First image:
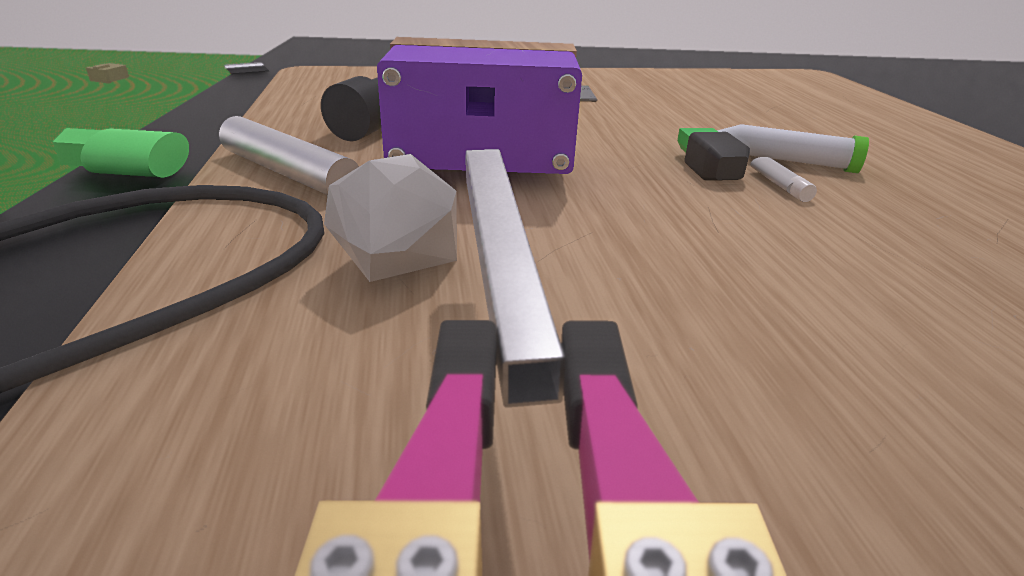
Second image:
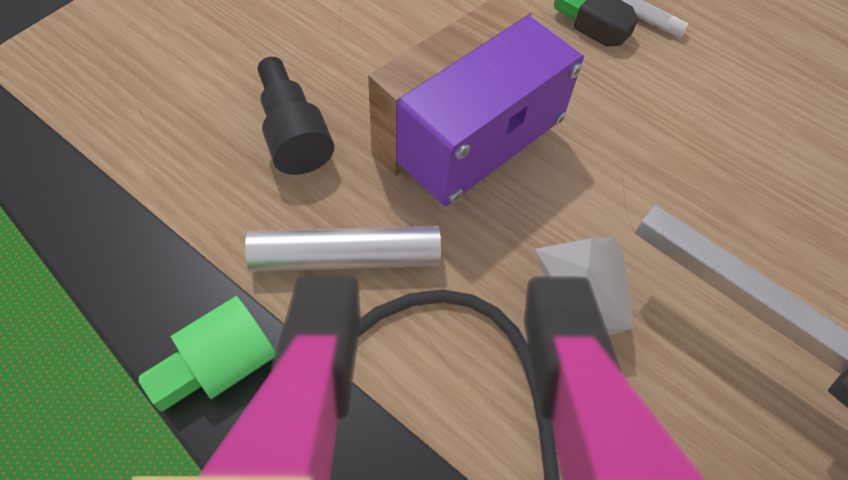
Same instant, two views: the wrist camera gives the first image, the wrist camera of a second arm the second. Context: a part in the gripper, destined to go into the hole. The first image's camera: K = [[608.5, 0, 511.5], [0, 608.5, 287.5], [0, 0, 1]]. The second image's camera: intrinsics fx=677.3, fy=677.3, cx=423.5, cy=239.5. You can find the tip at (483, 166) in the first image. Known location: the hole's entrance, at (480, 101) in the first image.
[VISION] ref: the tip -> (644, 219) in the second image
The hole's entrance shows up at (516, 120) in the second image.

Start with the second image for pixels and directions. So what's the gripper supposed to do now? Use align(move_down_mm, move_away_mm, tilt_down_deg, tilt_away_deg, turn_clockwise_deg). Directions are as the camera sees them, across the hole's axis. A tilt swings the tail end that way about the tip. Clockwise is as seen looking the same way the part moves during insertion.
align(2.1, -3.7, 6, -5, 2)
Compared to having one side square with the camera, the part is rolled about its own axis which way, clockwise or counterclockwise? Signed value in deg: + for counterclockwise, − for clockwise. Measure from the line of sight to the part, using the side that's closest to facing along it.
-35.4
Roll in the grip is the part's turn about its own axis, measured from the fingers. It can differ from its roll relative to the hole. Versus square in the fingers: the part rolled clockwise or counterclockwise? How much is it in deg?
Clockwise, 0.1°
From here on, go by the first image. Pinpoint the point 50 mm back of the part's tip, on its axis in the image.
(502, 249)
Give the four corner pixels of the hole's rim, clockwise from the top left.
(465, 86), (494, 87), (494, 116), (465, 115)
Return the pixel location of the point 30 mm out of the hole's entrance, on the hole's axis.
(475, 125)
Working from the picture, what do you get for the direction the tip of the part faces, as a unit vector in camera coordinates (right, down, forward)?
[-0.13, -0.54, 0.83]
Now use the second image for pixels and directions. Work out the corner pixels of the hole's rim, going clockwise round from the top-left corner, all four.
(509, 118), (528, 105), (523, 122), (505, 135)
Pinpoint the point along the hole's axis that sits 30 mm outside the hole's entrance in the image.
(571, 166)
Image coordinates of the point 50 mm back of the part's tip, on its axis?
(764, 299)
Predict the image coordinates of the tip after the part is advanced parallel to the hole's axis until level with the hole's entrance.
(522, 118)
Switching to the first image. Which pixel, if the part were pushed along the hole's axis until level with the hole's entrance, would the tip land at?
(490, 106)
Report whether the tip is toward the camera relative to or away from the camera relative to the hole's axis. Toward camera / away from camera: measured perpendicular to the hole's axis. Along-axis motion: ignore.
Away
